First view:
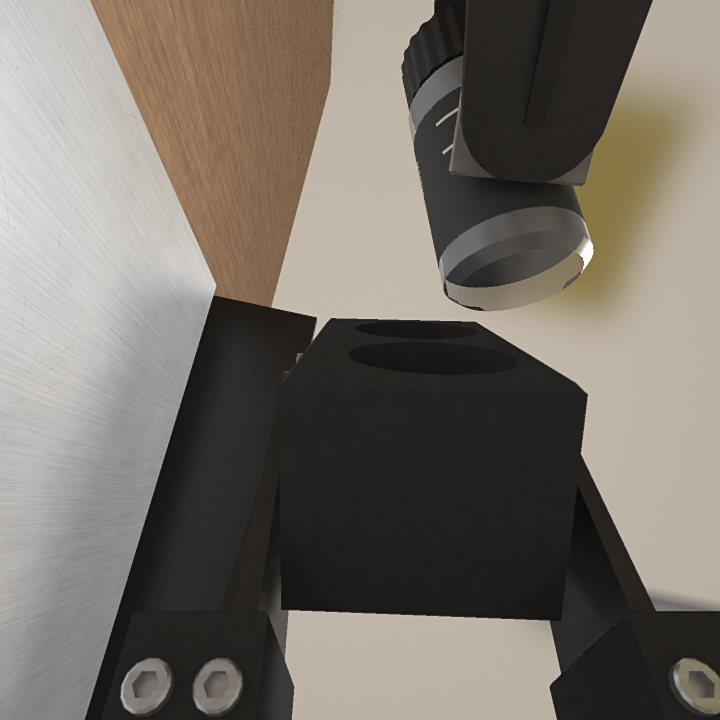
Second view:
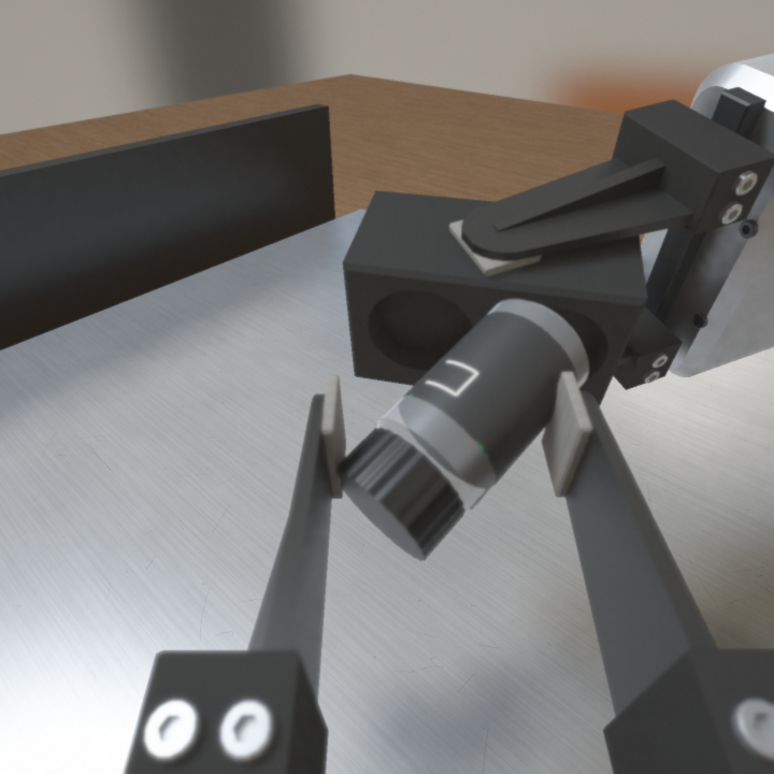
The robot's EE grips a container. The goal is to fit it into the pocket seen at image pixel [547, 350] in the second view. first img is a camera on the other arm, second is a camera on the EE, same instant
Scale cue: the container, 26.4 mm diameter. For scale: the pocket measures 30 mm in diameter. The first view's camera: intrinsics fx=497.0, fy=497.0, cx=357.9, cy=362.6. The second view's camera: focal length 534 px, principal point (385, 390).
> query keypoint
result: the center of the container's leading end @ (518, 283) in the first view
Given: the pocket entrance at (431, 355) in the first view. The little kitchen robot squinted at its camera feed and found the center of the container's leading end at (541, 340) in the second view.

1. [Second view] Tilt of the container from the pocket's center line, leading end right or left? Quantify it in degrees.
right, 32°
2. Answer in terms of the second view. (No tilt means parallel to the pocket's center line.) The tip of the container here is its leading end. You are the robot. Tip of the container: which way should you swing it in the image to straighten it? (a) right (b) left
b
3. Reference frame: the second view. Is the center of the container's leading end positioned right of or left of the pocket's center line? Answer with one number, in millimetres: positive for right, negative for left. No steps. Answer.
-1
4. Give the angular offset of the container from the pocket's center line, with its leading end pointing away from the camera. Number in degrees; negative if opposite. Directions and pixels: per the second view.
-5
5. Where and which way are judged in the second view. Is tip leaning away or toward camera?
toward
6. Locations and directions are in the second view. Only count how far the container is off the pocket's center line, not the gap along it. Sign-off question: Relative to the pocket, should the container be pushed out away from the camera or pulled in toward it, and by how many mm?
Out away from the camera, 16 mm
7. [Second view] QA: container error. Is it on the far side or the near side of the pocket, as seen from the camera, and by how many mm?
Near side, 16 mm
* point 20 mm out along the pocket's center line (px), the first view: (437, 240)
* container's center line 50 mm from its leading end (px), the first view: (463, 77)
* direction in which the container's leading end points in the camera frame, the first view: [0.13, 0.93, -0.33]
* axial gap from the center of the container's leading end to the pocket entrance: 13 mm
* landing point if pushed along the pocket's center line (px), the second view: (543, 304)
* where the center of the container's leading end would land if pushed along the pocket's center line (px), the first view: (512, 353)
